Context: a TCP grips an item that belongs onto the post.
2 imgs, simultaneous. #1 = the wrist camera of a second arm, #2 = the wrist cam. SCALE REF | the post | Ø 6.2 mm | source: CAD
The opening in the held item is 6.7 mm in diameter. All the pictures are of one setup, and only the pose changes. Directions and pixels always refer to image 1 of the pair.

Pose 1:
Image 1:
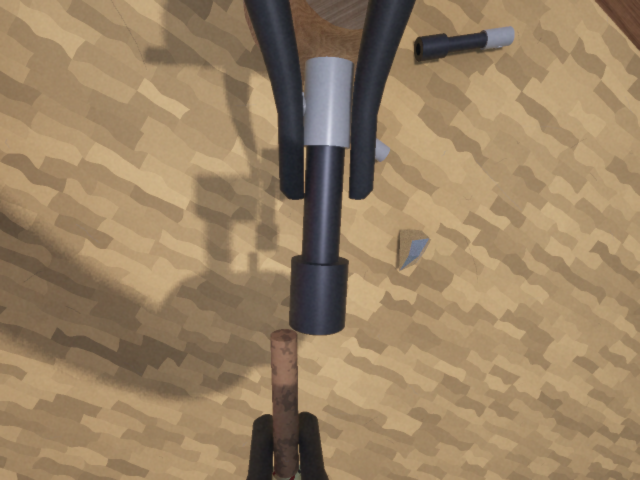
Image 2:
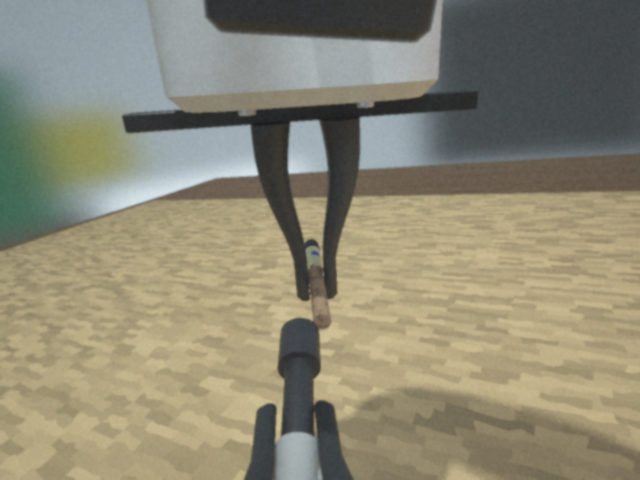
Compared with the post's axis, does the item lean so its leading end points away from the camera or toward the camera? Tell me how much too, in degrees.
Toward, 5°
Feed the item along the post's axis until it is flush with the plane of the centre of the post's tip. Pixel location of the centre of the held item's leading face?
(316, 327)

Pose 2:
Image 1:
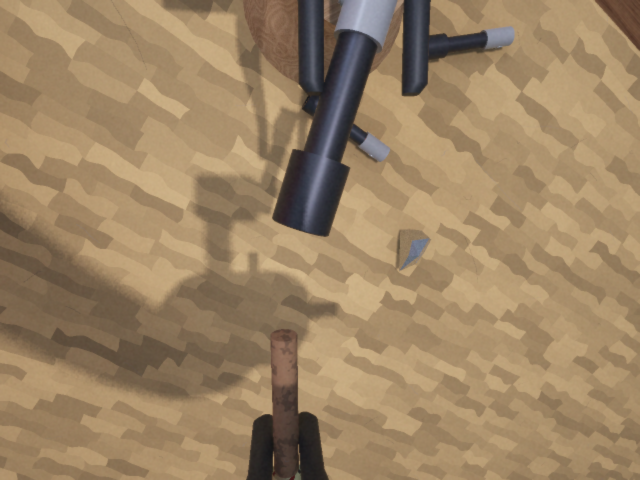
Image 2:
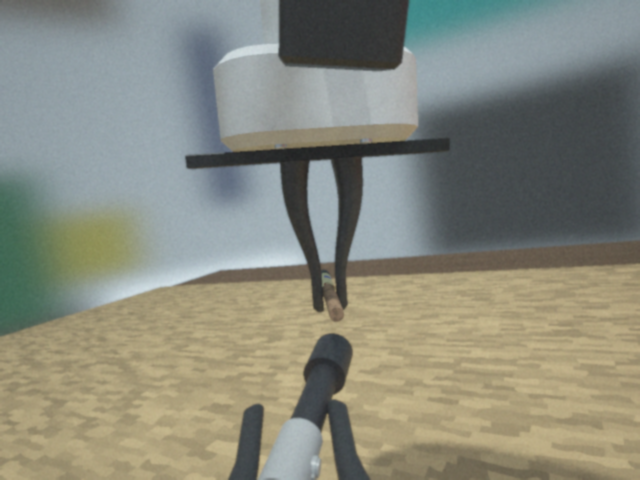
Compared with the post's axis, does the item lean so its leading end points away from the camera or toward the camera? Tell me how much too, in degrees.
Toward, 5°
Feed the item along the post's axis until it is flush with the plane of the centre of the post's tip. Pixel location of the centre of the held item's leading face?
(301, 327)
